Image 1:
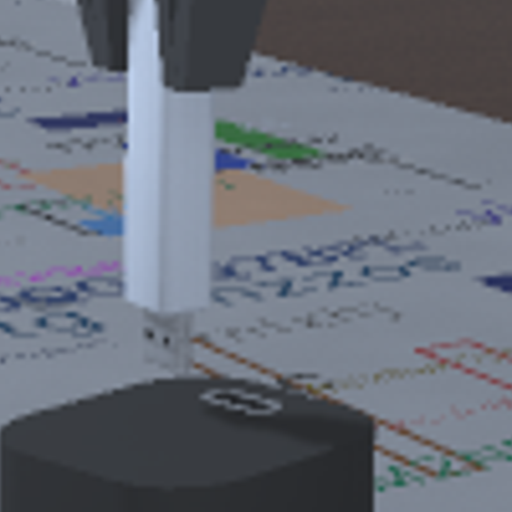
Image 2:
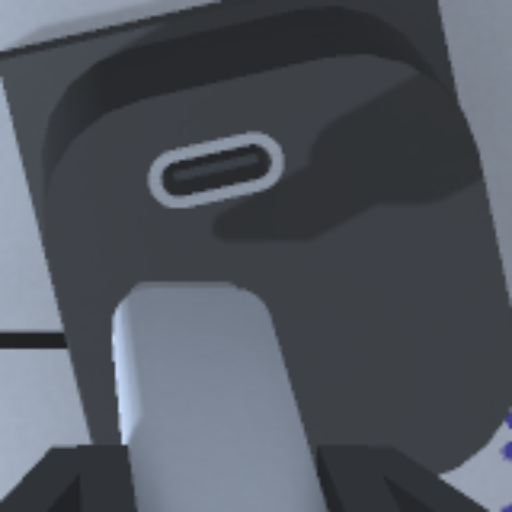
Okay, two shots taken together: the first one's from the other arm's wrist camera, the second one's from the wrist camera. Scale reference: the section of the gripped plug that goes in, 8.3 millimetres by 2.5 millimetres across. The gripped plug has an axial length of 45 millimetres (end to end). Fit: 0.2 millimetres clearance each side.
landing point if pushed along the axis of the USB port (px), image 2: (180, 272)
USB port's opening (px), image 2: (216, 170)
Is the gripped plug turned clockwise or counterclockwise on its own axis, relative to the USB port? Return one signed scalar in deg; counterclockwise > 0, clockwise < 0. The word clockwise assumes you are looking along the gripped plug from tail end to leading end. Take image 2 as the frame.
-13
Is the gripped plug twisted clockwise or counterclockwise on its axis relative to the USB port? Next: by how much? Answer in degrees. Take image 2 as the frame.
clockwise, 13°
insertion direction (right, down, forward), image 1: [-0.04, 0.99, 0.13]
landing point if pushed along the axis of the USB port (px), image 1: (166, 407)
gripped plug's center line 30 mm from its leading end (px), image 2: (217, 468)
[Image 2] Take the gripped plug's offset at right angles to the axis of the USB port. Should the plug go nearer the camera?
Yes
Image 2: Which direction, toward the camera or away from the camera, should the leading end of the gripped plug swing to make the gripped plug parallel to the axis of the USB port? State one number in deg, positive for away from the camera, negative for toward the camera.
0
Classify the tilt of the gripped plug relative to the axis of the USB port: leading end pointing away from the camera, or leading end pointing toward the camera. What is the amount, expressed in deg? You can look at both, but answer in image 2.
0°
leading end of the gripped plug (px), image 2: (184, 296)
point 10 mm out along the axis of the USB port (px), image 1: (243, 317)
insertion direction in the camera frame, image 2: [0.00, -0.17, 0.99]
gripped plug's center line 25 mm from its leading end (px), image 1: (170, 147)
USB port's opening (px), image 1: (242, 401)
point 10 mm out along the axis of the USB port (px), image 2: (227, 211)
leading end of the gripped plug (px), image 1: (167, 364)
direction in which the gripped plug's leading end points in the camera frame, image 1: [-0.04, 0.99, 0.12]
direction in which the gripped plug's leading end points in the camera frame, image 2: [0.00, -0.17, 0.99]
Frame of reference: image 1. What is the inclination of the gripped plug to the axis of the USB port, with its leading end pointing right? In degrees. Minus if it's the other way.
0
